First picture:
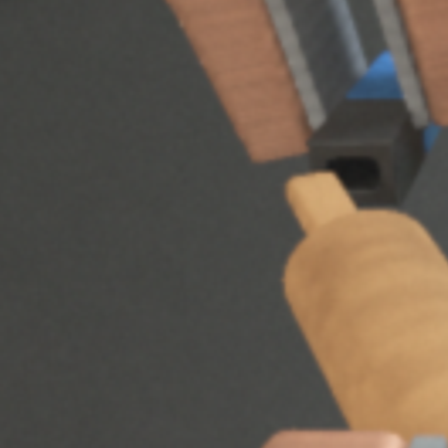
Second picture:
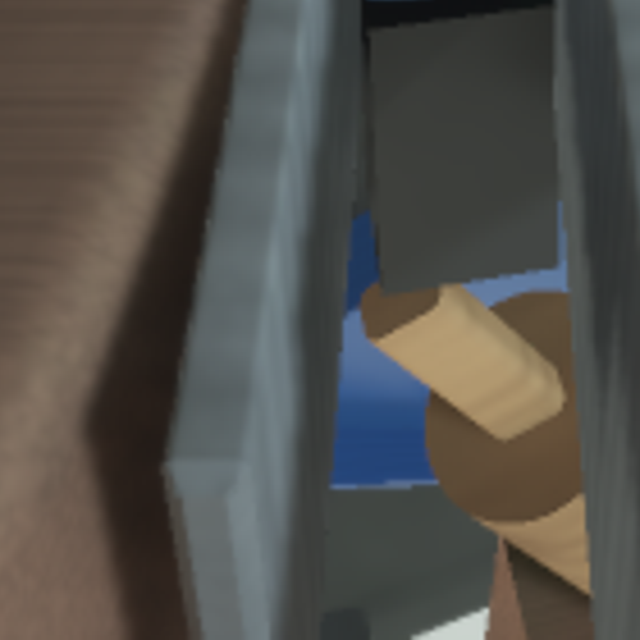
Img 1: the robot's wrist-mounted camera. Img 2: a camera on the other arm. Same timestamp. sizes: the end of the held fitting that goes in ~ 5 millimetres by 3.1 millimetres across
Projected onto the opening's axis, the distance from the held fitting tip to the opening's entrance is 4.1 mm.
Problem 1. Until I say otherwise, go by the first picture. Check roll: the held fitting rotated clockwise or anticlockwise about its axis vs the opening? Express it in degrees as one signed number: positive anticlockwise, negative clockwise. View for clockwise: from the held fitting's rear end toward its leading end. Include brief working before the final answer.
Across its leading end, its midline runs from (286,192) to (335,183)
Matched to the opening, that would run from (286,193) to (335,182)
So it's rolled about 2° clockwise
=> -2

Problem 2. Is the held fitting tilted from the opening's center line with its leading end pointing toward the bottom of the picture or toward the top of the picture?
up

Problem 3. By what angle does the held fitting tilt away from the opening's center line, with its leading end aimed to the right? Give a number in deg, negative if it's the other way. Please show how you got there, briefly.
Leading end at (311,187)
30 mm back along its center line: (415,360)
If it were straight, that would be at (208,323)
The difference has a component of 184.0 px to the right
At about 12.97 px/mm, that's 184.0 / 12.97 = 14.2 mm
Its rear end leans asin(14.2 / 30) = 28° that way, so its leading end points to the left
=> -28
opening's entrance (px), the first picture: (353,175)
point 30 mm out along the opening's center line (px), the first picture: (269,300)
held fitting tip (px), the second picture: (399,298)
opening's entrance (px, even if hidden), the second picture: (459,229)
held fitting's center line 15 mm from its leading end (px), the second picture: (516,394)
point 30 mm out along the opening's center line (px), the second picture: (466,593)
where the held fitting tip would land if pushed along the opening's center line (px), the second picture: (397,241)
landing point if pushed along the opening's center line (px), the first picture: (321,174)

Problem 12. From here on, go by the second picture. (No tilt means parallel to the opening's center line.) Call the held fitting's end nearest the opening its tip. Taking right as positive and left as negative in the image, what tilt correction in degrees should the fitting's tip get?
26°

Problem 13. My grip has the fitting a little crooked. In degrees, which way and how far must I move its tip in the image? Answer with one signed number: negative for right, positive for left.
-26°
